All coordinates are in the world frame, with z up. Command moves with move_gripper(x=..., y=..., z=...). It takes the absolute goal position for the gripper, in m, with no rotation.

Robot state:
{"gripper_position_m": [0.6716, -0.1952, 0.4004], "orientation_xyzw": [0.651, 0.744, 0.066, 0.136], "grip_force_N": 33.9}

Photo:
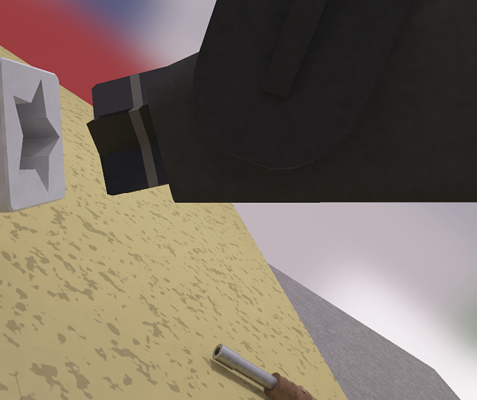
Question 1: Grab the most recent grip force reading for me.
33.9 N
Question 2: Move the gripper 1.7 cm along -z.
move_gripper(x=0.6716, y=-0.1952, z=0.3834)
